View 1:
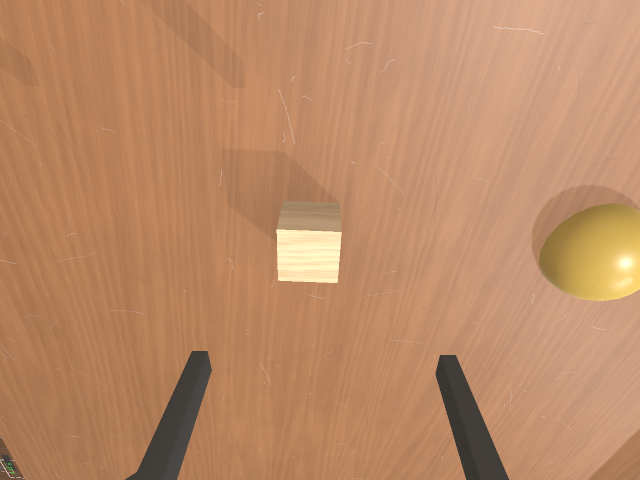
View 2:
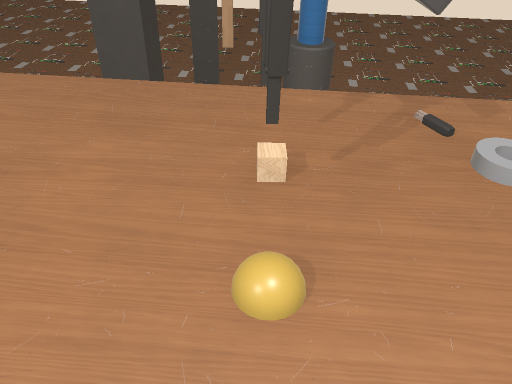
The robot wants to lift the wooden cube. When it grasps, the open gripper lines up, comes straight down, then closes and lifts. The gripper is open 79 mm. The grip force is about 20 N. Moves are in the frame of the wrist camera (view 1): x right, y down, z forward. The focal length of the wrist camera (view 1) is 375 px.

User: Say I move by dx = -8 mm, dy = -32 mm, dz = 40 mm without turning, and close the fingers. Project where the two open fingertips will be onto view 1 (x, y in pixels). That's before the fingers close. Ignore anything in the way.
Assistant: (218, 263) and (392, 265)

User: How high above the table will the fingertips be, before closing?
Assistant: 33 mm

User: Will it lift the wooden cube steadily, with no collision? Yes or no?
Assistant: No

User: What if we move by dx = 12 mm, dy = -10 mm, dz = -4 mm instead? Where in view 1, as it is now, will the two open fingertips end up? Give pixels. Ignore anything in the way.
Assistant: (240, 334) and (476, 338)

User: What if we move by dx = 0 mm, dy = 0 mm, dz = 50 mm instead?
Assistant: (240, 327) and (404, 330)
